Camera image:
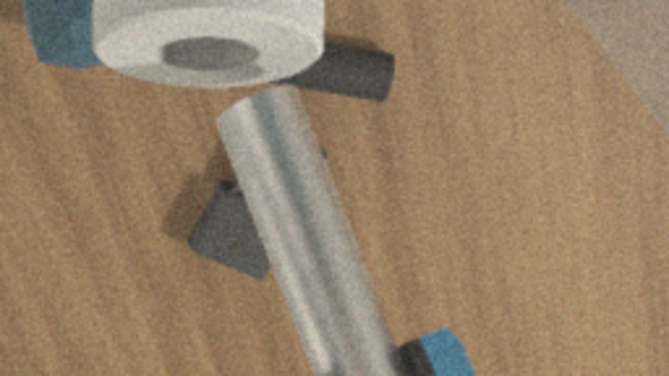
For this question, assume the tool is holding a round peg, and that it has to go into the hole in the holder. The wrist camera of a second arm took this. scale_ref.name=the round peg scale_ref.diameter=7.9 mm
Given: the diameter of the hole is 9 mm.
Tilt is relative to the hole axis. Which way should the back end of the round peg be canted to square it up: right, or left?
It should be canted left.

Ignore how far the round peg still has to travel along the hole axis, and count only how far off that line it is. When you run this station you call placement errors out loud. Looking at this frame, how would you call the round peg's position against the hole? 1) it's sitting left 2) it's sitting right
2

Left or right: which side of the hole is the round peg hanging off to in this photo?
right

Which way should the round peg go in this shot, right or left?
It should go left.

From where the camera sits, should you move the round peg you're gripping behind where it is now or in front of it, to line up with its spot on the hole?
In front
